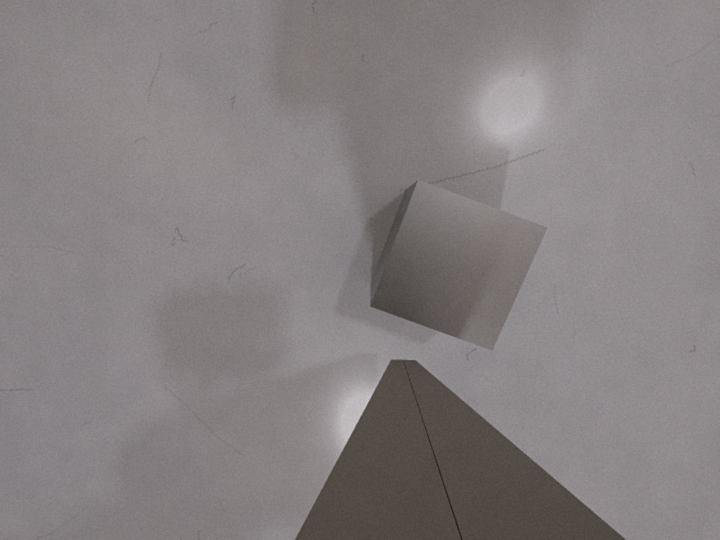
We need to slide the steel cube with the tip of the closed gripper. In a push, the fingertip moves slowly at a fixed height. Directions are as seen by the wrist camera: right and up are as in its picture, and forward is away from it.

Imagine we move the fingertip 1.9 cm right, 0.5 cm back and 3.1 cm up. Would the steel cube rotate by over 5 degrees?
Yes.
